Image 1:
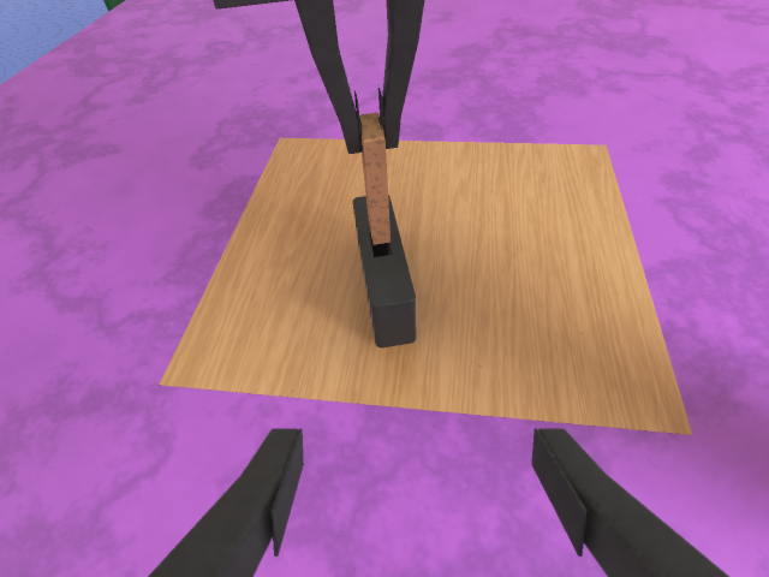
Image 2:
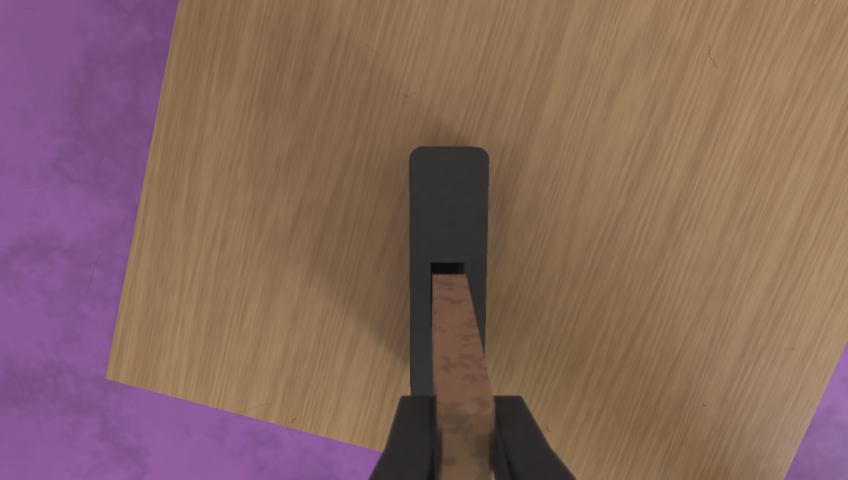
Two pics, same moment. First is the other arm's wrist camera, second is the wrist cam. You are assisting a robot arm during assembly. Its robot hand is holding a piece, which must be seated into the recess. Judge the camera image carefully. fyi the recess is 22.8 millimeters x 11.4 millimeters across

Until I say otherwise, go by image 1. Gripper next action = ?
Swing the piece's tail end 5° farther from the camera, pivoting on its tip. Then push it straight in.
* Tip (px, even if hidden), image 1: (379, 231)
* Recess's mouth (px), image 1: (380, 243)
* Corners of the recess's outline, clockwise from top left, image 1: (369, 232), (386, 230), (392, 254), (373, 257)
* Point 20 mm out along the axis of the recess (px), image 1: (378, 219)
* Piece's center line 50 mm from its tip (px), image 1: (374, 166)
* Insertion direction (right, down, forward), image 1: [0.06, 0.65, 0.75]
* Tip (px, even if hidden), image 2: (448, 305)
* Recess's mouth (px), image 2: (447, 295)
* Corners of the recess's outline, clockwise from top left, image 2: (430, 262), (464, 262), (463, 327), (430, 327)
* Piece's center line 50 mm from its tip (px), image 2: (457, 388)
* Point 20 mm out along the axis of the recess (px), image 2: (449, 313)
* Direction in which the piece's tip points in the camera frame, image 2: [0.00, -0.27, 0.96]
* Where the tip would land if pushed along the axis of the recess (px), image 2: (447, 296)
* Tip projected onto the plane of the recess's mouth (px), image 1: (380, 243)
